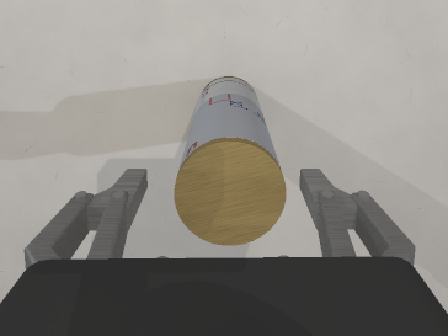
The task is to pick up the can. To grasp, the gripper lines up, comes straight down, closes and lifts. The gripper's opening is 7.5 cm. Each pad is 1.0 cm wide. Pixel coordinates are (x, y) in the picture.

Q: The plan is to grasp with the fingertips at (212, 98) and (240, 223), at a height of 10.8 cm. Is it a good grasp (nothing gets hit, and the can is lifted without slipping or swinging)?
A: Yes
